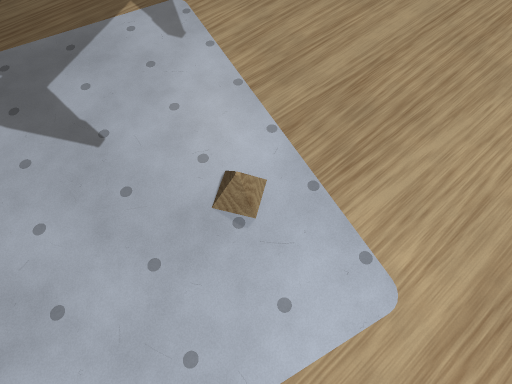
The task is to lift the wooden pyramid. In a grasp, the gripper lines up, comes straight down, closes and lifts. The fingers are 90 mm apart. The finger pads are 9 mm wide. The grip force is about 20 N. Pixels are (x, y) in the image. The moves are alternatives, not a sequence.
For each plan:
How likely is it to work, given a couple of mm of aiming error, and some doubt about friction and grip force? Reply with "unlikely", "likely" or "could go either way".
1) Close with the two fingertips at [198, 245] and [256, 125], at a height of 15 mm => could go either way
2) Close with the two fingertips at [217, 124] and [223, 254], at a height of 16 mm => unlikely
